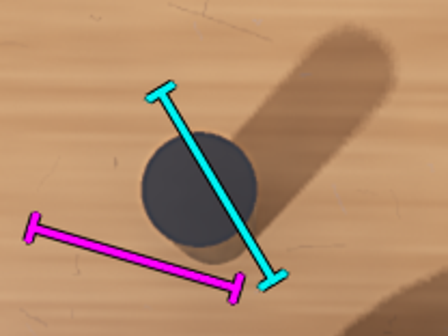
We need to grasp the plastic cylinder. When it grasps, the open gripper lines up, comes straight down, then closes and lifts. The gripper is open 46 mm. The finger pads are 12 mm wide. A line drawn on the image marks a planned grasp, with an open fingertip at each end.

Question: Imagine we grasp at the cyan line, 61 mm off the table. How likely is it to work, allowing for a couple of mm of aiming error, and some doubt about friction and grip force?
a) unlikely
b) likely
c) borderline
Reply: b
